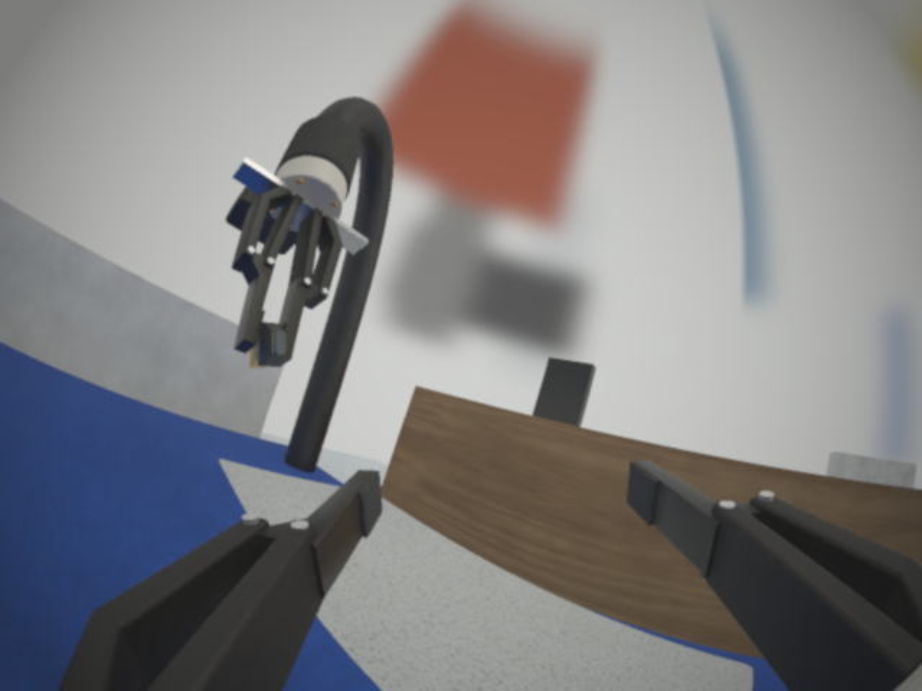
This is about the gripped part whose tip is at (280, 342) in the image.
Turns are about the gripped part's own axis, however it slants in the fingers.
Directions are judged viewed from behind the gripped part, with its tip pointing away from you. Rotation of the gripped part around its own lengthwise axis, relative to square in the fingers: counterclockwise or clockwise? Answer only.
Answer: clockwise

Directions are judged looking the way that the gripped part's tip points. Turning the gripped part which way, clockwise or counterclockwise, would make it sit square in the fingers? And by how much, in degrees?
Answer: counterclockwise, 18°
